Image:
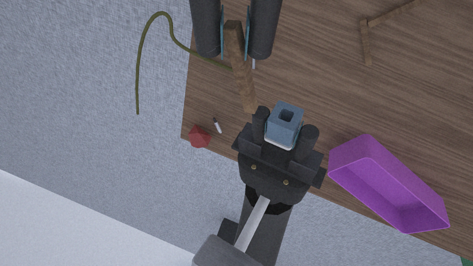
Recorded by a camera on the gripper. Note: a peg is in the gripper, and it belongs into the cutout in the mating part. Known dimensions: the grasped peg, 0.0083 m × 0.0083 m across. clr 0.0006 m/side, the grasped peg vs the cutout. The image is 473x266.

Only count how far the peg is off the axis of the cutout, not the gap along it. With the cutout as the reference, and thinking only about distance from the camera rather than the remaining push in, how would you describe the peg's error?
Further from the camera than the target
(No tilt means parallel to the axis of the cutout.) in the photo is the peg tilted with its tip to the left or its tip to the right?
right
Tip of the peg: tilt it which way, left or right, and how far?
9° to the left
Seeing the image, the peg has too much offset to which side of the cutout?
The left
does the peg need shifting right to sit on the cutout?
yes
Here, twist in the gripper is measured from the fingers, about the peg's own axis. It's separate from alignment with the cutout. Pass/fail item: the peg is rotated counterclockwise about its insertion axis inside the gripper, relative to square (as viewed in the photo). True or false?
False
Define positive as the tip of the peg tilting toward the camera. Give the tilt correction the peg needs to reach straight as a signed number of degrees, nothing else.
-3
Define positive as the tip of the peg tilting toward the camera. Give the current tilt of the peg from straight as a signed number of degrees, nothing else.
3
